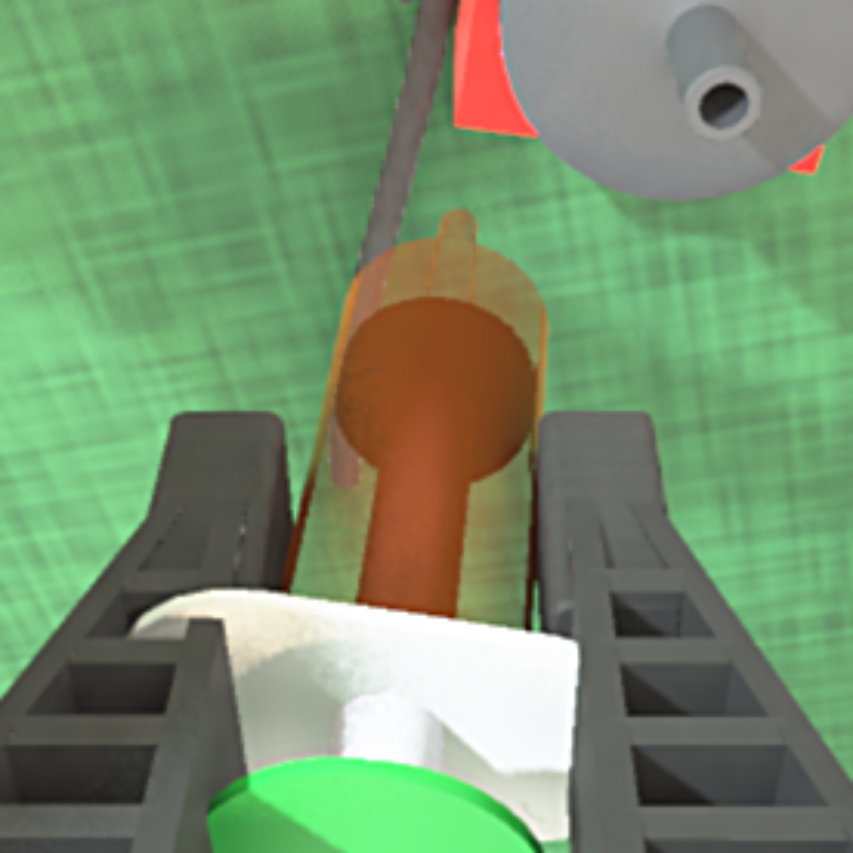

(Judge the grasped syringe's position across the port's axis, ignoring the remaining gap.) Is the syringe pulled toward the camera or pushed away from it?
pushed

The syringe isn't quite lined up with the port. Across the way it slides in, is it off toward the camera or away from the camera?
away

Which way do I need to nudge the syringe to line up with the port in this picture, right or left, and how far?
Right, 33 mm

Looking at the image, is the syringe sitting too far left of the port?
Yes

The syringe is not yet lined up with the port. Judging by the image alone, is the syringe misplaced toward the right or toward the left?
Toward the left

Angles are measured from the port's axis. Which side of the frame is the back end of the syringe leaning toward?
Left

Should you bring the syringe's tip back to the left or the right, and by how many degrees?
The left, 5°

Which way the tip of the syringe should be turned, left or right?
It should be turned to the left.

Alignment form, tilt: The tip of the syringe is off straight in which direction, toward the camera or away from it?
The tip is off straight by 2° toward the camera.

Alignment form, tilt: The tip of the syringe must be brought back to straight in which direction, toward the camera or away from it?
The tip must be brought back 2° away from the camera.
